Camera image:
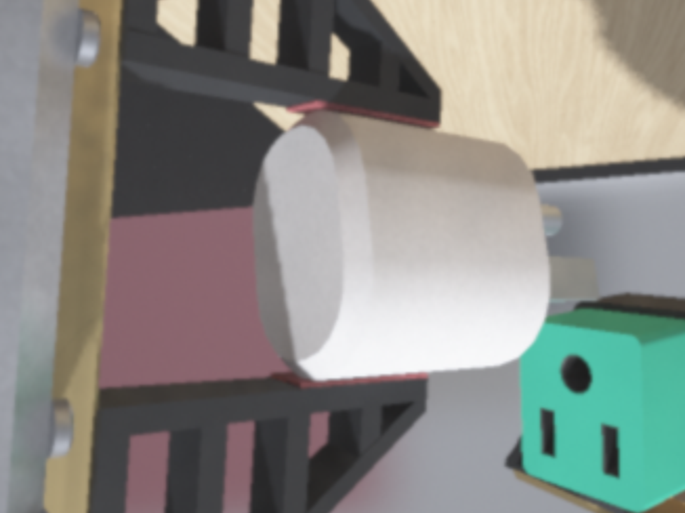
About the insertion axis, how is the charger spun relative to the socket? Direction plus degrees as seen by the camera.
CCW 14.5°
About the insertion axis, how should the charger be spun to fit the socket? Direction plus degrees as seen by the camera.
CW 14.5°
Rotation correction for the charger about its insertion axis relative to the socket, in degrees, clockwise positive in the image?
+14.5
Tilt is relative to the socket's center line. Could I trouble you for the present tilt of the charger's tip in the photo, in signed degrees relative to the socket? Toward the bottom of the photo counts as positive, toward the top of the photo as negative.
+6.5°
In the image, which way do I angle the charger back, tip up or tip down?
Tip up
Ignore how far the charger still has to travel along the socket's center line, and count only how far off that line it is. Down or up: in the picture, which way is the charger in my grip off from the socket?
up
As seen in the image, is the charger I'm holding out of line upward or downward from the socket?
upward
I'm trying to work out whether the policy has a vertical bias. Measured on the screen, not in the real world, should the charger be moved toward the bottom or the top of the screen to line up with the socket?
Bottom
